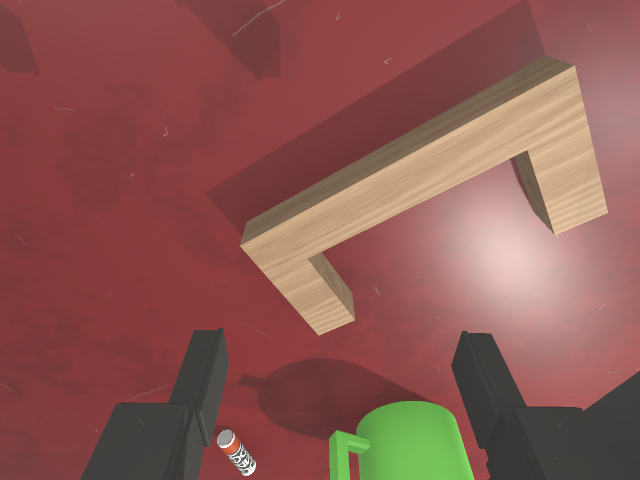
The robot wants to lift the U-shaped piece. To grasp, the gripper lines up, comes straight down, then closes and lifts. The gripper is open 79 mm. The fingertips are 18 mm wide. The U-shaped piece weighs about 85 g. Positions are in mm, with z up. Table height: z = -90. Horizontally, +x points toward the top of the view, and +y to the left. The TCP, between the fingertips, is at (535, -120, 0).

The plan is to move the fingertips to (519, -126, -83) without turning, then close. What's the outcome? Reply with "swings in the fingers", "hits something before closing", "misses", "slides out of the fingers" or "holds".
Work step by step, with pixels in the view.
Open fingertips: (271, 246) and (416, 248)
Their height above the table: 7 mm
Way in: a finger hits the U-shaped piece at (267, 277).
Answer: hits something before closing
